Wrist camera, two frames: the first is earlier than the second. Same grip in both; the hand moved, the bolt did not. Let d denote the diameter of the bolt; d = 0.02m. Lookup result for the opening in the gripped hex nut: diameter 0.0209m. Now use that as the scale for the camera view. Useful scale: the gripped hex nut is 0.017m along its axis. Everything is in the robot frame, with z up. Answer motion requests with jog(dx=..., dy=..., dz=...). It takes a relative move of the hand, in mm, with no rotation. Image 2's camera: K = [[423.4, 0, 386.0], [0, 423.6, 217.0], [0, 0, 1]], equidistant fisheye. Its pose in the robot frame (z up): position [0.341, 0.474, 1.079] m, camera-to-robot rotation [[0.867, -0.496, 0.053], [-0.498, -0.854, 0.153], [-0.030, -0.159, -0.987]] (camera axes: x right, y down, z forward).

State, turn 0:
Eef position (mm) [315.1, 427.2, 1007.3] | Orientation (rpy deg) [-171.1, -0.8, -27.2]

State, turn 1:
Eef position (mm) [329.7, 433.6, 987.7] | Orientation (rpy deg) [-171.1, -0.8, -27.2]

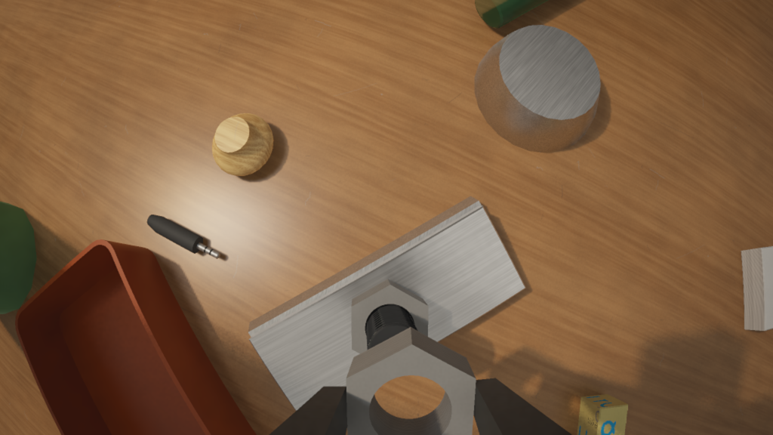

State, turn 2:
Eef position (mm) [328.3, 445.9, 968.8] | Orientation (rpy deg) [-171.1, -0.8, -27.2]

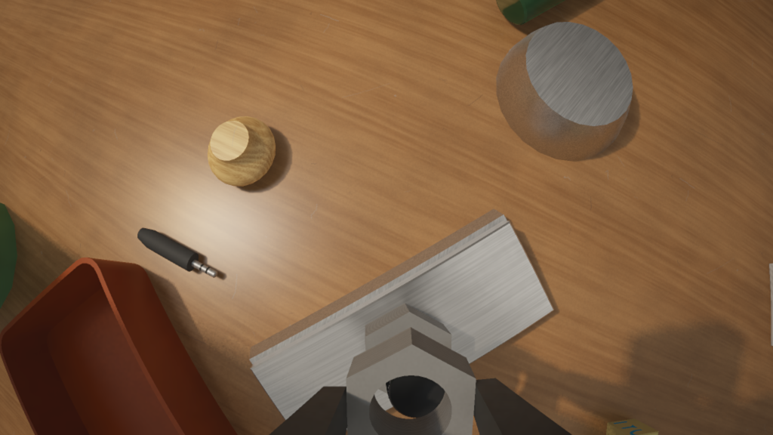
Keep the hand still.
jog(dx=0.0, dy=0.0, dz=0.0)
